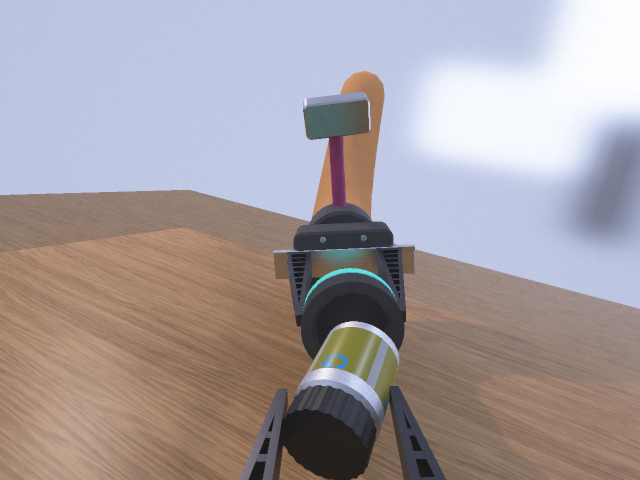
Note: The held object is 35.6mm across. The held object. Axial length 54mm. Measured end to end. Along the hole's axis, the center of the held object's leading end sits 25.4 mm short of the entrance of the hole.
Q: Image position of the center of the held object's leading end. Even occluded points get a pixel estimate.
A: (362, 351)

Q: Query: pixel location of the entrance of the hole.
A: (352, 330)

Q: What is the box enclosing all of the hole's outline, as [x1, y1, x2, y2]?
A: [315, 296, 389, 363]

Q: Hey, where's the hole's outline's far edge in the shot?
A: (357, 363)

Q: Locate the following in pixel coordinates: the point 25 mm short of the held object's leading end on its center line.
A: (346, 388)

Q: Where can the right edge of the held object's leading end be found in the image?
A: (395, 354)

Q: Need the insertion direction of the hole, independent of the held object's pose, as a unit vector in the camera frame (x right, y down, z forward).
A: [0.02, -0.24, 0.97]

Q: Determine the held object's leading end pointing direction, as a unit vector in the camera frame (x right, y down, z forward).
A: [0.35, -0.39, 0.85]

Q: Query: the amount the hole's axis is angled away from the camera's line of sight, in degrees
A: 27

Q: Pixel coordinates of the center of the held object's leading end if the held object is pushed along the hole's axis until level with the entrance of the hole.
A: (358, 326)

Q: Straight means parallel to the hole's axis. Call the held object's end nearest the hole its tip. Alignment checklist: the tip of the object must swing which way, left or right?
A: left

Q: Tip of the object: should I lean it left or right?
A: Left.

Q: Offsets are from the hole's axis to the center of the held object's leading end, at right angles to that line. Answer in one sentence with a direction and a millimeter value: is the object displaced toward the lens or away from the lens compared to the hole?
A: It is displaced 1.7 mm toward the lens.

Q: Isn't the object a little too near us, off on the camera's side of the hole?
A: Yes

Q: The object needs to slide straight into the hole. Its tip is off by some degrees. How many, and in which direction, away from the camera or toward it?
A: 7 degrees, toward the camera.

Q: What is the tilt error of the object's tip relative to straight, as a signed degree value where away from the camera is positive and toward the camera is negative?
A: -7°

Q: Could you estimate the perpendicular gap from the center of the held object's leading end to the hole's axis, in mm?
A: 4.0
